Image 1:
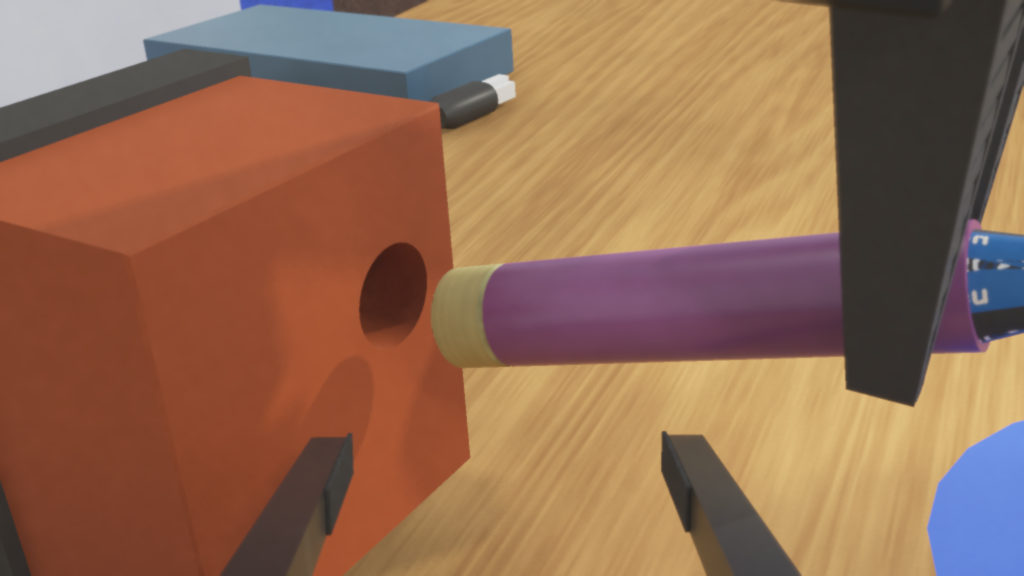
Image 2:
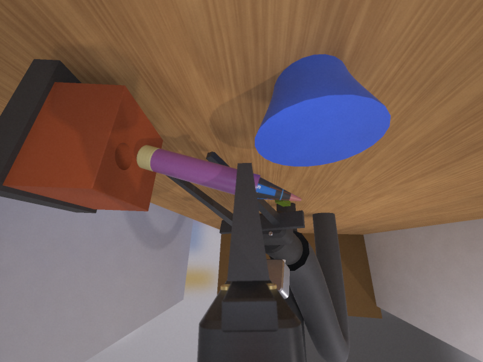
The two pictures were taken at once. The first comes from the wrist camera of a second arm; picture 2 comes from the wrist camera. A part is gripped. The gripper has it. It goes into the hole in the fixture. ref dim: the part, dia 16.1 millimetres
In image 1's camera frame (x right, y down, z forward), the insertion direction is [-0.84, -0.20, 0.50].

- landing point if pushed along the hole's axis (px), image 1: x=393, y=301

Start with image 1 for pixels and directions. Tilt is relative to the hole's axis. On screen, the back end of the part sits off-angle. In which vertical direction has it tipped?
Up

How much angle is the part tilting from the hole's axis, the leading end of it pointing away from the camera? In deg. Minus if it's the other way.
6

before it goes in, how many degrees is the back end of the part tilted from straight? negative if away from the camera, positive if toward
+6°
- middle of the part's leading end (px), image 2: x=144, y=156
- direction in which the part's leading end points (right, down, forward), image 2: [-0.96, -0.26, 0.13]
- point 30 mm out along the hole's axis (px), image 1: x=550, y=335
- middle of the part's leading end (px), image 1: x=457, y=318
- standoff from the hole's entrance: 13.0 mm
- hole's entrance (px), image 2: x=124, y=156
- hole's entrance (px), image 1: x=394, y=296
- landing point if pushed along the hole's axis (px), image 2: x=124, y=155

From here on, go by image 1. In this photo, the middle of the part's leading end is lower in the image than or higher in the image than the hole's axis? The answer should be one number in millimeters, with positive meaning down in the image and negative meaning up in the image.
1.0

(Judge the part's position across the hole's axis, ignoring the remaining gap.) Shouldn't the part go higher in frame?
Yes
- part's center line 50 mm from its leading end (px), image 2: x=213, y=175
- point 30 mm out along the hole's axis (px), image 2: x=169, y=158
